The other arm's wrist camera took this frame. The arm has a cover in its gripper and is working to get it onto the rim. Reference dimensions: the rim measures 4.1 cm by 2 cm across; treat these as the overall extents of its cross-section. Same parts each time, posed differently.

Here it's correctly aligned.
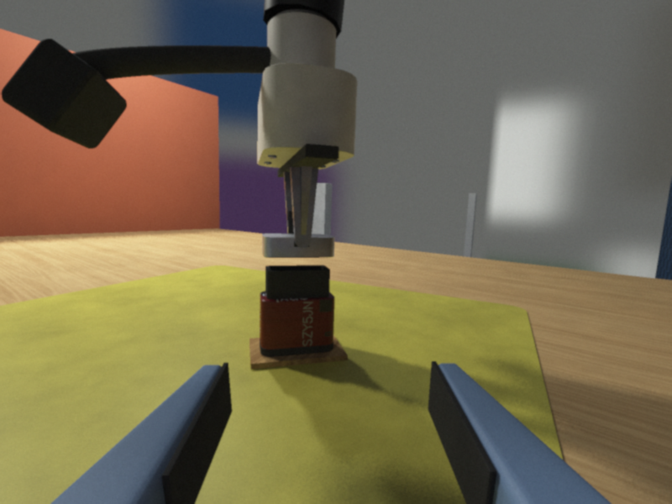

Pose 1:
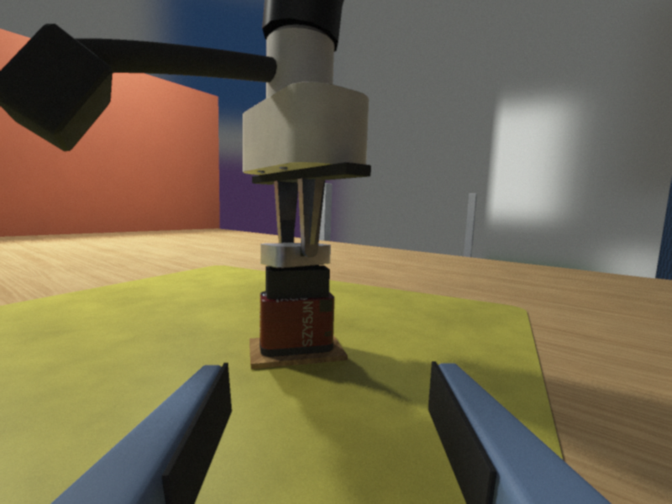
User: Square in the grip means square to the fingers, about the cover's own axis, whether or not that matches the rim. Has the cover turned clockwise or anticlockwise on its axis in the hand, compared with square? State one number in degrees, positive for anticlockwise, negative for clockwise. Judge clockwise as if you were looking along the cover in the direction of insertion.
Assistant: 11

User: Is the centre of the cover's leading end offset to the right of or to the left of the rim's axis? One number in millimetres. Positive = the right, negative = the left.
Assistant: -1

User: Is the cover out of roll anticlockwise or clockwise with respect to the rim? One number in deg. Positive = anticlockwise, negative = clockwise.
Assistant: 30

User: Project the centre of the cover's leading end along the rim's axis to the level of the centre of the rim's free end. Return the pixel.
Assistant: (296, 267)

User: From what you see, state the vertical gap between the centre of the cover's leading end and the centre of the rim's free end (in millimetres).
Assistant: 2

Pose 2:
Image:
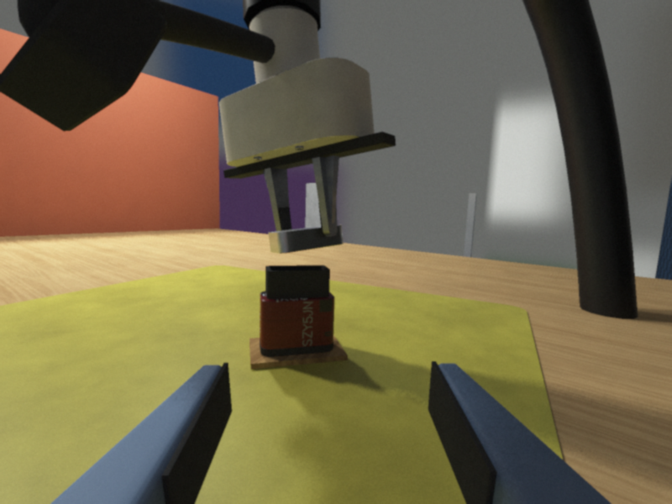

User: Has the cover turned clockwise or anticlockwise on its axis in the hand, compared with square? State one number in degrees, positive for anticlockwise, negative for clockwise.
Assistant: -27

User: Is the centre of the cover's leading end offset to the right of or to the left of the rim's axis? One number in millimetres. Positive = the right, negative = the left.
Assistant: 6

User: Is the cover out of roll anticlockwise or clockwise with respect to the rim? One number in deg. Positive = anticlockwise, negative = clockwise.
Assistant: 14

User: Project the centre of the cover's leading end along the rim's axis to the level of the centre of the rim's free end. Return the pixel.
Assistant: (307, 267)

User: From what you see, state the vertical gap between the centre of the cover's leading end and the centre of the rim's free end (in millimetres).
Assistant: 13

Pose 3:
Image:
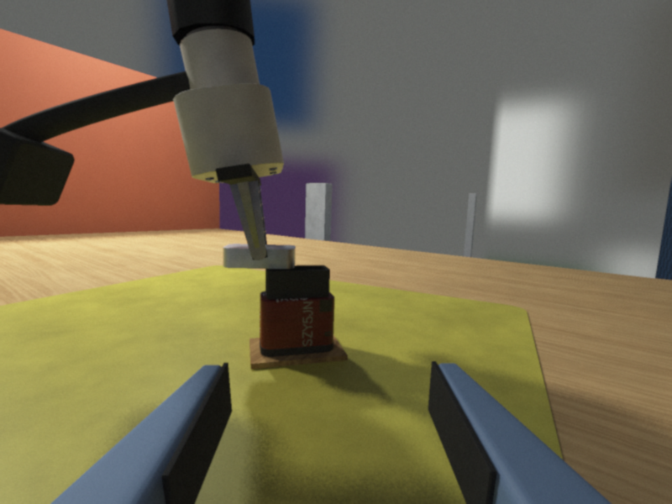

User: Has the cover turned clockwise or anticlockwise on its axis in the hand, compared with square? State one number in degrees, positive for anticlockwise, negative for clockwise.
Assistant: -6

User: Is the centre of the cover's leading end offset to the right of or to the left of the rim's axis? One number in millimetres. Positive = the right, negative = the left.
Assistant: -24

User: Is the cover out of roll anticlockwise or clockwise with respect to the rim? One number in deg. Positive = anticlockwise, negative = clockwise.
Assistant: -11

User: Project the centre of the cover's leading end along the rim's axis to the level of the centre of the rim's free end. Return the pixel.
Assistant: (260, 265)

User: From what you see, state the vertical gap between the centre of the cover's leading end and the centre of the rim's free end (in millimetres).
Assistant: 0

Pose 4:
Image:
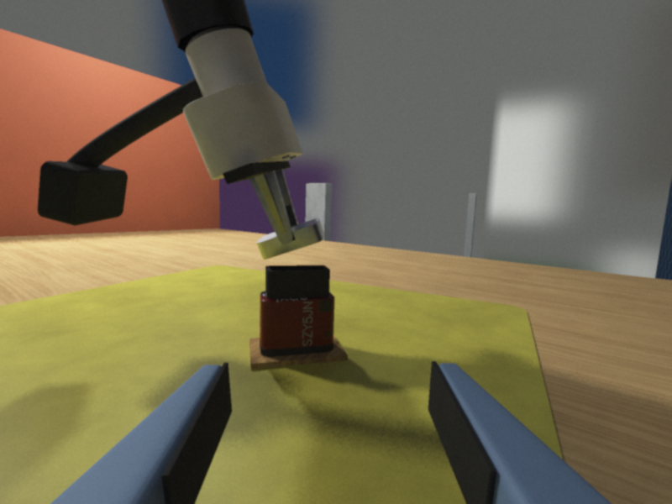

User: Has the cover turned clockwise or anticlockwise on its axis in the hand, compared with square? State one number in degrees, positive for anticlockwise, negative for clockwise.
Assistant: 0

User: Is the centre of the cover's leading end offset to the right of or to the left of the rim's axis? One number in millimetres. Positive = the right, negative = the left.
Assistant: -2

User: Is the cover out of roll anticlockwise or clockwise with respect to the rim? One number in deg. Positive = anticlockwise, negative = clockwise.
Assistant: -17

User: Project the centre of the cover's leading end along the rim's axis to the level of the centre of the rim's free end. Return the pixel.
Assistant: (294, 261)

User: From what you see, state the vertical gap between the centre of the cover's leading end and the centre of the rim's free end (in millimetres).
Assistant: 11

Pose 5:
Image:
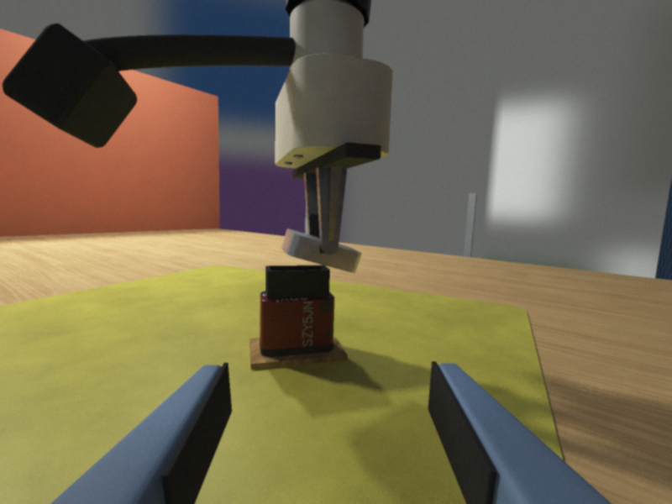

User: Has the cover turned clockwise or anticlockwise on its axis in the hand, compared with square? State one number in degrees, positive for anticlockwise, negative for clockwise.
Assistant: 2

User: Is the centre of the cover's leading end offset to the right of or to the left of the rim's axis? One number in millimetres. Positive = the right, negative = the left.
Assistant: 13

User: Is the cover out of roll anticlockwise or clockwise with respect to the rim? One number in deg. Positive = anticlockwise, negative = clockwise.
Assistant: 3

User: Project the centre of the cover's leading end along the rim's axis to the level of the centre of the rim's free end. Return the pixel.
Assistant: (317, 272)

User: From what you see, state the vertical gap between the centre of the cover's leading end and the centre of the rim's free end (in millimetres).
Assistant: 8
